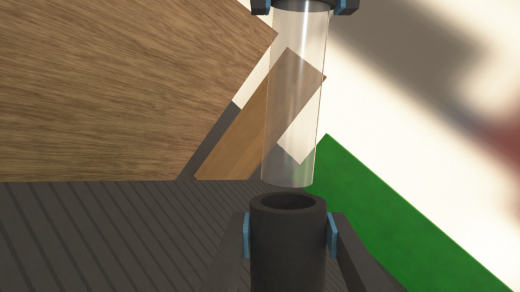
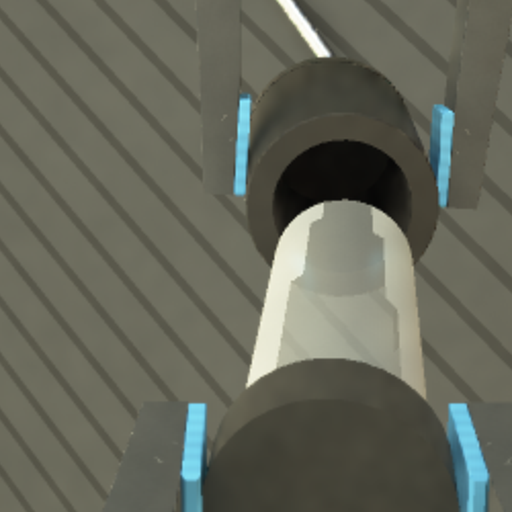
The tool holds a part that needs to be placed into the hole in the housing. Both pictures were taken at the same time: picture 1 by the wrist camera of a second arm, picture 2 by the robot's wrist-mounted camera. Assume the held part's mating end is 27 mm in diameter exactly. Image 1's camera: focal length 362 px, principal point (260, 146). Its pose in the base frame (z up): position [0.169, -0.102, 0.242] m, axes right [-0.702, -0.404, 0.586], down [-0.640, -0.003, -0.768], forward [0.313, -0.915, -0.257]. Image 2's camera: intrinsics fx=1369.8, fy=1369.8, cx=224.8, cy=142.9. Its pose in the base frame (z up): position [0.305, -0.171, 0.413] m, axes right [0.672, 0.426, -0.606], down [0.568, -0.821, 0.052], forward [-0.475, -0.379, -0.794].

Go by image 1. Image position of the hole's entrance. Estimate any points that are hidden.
(288, 201)

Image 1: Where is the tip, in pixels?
(286, 181)

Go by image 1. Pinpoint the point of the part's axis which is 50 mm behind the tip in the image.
(294, 85)

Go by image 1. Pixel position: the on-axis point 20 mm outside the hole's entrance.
(288, 162)

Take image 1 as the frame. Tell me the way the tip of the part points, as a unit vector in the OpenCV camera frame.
[-0.07, 0.98, 0.18]

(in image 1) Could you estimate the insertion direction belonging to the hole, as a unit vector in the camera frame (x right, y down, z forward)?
[0.01, 0.99, 0.13]

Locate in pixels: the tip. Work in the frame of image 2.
(343, 264)

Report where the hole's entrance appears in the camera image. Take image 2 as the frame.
(342, 207)

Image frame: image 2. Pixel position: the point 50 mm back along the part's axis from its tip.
(337, 362)

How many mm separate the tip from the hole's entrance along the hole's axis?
7.9 mm

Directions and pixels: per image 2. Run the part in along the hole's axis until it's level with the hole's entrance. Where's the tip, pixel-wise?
(340, 250)

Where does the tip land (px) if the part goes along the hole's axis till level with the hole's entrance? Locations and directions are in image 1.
(286, 196)

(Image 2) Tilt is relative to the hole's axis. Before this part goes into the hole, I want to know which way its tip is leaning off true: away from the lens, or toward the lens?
Away from the lens

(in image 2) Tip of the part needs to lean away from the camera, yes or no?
No

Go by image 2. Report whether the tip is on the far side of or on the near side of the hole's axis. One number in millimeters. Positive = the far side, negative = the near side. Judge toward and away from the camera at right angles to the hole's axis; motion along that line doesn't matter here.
9.1

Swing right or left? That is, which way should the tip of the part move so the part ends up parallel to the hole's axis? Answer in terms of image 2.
left

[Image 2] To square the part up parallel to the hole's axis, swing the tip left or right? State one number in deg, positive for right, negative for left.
-4
